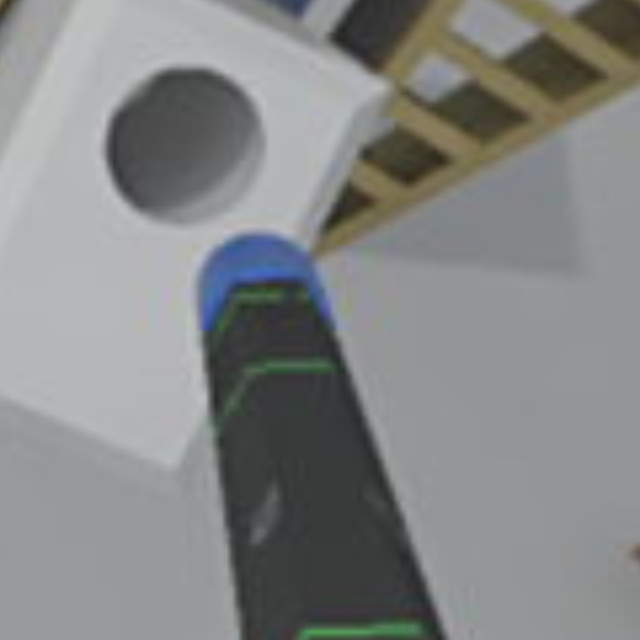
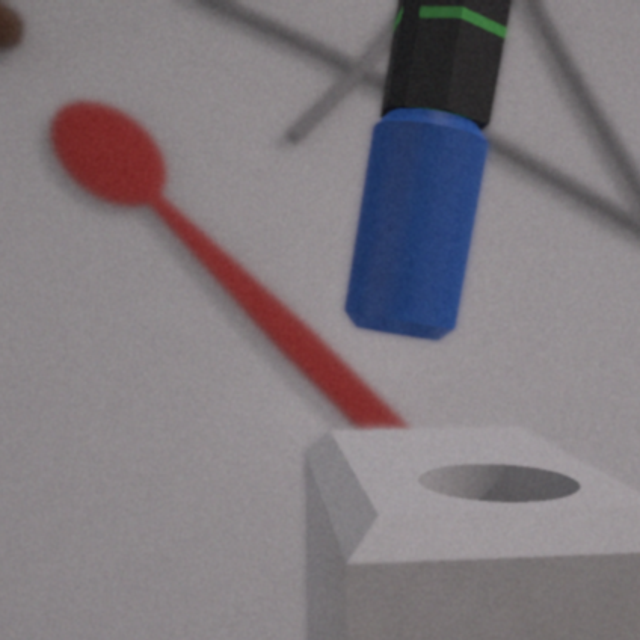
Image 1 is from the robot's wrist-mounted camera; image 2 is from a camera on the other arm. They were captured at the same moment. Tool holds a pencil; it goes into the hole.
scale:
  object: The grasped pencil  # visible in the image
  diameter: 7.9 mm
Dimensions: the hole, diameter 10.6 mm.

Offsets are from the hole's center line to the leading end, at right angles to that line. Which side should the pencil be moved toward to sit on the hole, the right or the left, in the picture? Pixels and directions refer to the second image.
right
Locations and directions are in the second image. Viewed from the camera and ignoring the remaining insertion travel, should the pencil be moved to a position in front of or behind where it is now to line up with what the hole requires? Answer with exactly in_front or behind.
in_front
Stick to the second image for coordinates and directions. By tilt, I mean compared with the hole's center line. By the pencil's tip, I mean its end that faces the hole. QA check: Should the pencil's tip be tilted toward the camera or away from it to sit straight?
The tip should be tilted 3° away from the camera.
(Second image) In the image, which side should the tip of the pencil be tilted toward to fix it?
Right
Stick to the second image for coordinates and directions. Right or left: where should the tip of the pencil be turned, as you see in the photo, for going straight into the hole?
right
